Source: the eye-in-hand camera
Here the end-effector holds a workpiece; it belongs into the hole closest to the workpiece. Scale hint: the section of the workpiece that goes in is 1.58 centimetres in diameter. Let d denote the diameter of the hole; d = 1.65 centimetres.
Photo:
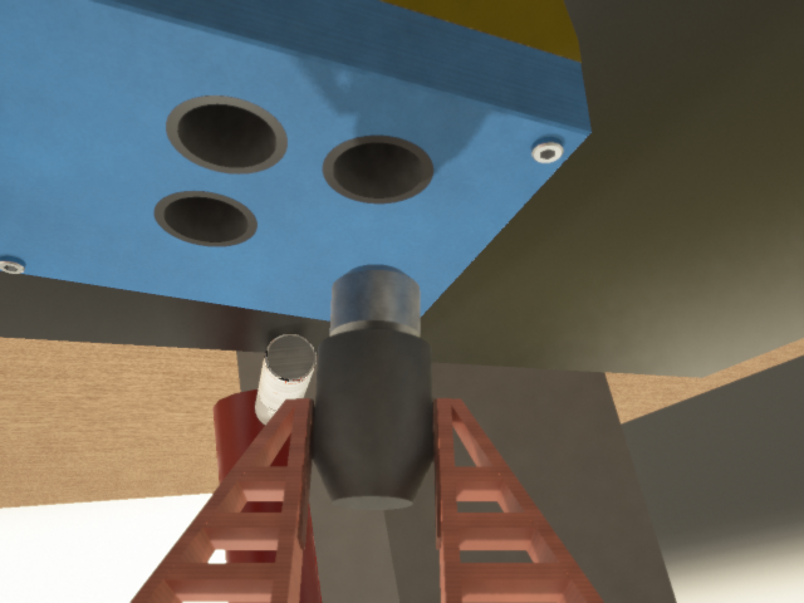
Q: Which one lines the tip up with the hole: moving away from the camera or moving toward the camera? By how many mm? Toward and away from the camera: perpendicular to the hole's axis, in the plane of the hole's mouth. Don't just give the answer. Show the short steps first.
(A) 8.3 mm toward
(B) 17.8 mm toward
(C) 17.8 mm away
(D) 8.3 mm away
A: Tip at x=376, y=278, hole at x=378, y=171
Gap along the axis ≈ 17.5 mm
Pushed straight in, it lands at x=377, y=198
Its miss has a component of 26.5 px away from the camera
Scale that way ≈ 3.21 px/mm
Offset = 26.5 / 3.21 = 8.3 mm
Answer: A
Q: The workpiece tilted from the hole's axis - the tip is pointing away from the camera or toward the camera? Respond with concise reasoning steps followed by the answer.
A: If it were straight, the workpiece would be seen about 61° from end-on
It's seen about 63° from end-on
Its tail end leans 63 - 61 = 2° away from the camera, so its tip points toward the camera
Answer: Toward
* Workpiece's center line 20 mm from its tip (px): x=374, y=384
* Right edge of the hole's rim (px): x=423, y=172
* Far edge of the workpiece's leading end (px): x=376, y=291
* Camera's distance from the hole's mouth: 13.4 cm
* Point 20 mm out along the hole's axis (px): x=377, y=267
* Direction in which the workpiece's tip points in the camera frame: [0.00, -0.91, 0.42]
